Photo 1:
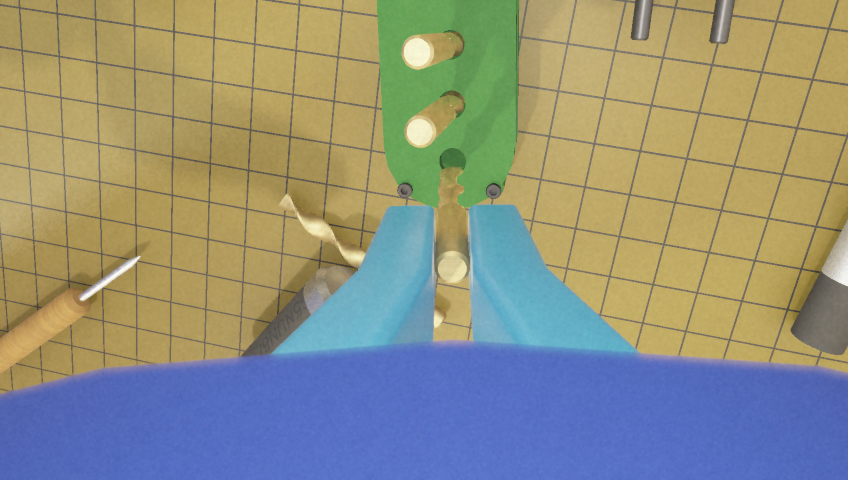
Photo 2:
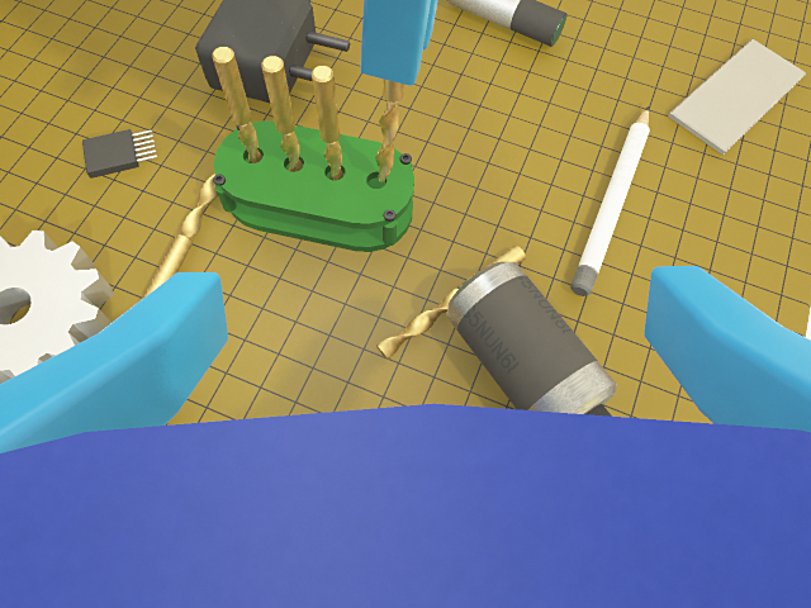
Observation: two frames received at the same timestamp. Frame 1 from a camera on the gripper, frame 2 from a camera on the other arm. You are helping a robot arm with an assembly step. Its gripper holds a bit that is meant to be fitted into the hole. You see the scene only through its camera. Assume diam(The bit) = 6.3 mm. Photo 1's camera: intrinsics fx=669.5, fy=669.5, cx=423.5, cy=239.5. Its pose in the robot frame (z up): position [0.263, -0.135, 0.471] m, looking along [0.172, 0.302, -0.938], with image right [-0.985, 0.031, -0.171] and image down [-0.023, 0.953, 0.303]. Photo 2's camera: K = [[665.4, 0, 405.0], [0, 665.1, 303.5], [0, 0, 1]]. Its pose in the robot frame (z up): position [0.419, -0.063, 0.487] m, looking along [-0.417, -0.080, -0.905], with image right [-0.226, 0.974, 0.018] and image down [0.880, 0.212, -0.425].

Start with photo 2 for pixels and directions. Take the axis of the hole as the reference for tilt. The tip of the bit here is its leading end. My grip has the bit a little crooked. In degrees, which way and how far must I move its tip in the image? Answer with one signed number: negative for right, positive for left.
-6°
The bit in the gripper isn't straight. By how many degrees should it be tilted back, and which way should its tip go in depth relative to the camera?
6°, tip away from the camera
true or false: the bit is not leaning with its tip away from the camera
true
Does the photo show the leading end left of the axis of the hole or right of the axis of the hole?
right
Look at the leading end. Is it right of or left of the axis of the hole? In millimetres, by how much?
right, 2.1 mm
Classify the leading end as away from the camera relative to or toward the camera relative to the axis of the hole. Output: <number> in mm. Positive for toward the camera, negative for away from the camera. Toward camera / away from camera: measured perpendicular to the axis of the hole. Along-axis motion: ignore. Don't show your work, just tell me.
0.6
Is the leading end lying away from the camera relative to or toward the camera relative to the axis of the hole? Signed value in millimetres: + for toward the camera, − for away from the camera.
0.6
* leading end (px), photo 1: [451, 172]
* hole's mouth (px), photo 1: [452, 161]
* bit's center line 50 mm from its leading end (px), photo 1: [451, 242]
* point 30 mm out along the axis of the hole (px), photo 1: [435, 187]
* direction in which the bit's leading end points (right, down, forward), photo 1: [0.03, -0.37, 0.93]
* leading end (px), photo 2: [382, 175]
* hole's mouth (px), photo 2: [376, 180]
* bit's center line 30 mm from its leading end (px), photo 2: [390, 108]
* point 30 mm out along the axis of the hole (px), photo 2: [374, 122]
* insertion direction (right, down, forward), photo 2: [-0.02, 0.42, 0.91]
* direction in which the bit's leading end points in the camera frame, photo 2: [-0.11, 0.52, 0.84]
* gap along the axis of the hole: 3.4 mm
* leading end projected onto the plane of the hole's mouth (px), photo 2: [382, 181]
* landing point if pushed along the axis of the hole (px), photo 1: [452, 169]
